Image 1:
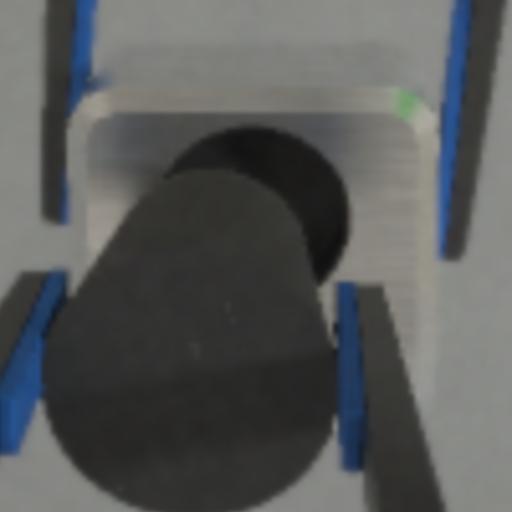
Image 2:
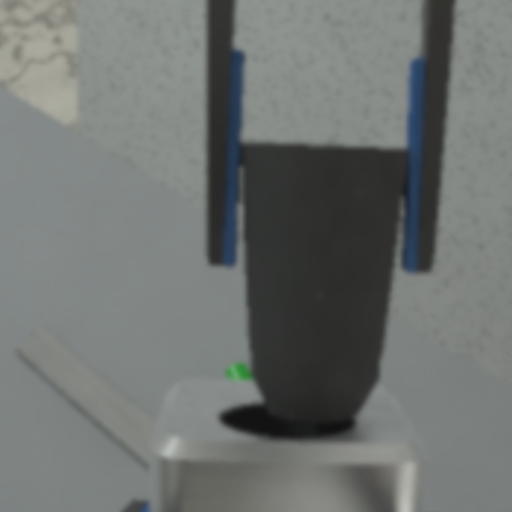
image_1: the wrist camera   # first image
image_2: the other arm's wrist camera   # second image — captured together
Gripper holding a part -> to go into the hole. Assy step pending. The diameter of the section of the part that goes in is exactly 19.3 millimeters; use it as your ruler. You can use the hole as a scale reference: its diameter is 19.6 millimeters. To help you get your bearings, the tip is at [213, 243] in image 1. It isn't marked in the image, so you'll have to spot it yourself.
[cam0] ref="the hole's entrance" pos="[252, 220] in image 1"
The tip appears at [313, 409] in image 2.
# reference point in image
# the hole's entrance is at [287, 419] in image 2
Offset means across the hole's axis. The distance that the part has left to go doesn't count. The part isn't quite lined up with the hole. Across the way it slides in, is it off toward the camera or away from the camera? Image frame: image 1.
away
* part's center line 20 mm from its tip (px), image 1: [202, 309]
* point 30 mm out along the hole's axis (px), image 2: [294, 216]
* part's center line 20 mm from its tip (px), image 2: [318, 277]
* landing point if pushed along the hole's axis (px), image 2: [313, 415]
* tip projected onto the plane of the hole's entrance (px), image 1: [214, 241]

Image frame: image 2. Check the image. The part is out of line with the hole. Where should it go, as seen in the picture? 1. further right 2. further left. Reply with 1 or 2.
2

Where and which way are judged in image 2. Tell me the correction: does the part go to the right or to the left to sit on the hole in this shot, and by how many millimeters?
To the left, 4 millimeters
